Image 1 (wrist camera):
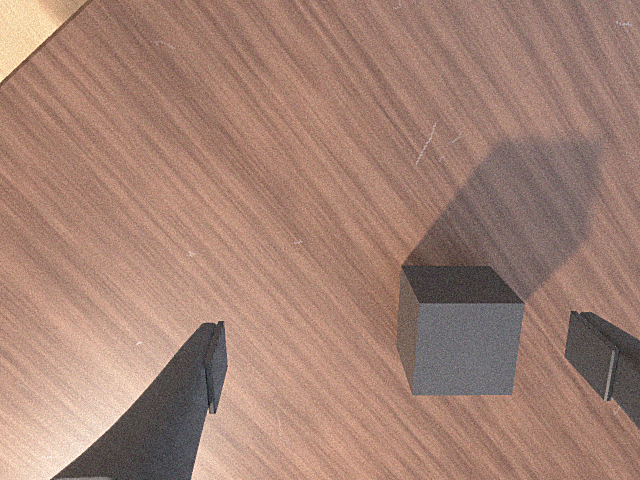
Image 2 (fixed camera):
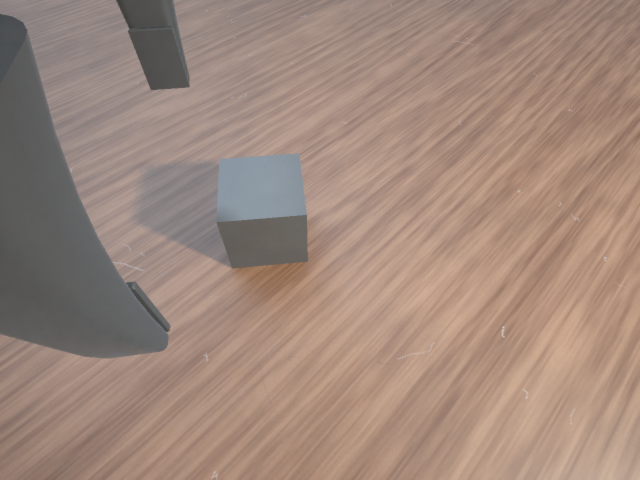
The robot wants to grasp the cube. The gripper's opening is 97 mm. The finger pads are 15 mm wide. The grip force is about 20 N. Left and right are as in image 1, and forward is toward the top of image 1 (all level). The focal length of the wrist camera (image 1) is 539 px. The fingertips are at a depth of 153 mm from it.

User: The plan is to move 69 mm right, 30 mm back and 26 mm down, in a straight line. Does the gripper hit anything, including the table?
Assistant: No.

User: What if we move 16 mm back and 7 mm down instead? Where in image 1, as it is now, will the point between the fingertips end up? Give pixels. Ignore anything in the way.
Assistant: (391, 374)

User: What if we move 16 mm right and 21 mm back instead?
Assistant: (447, 400)

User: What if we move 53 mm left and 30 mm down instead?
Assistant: (224, 297)

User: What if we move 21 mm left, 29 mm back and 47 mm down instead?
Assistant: (319, 347)

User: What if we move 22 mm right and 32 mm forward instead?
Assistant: (484, 228)

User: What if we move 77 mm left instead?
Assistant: (124, 342)

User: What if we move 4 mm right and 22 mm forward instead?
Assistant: (414, 266)

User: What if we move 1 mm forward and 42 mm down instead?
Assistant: (378, 280)
